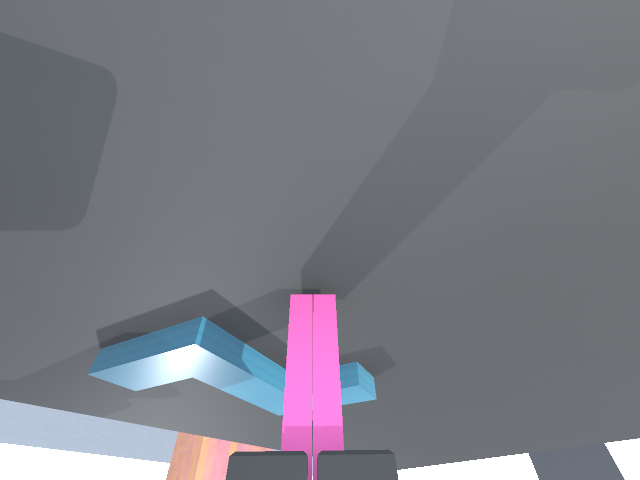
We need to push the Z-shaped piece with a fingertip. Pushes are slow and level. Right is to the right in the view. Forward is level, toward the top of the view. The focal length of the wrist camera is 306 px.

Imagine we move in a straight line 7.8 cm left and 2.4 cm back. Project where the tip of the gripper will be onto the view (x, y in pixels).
[130, 340]

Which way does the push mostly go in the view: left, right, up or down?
left

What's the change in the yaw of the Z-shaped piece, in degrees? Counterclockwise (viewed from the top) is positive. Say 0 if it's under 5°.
29
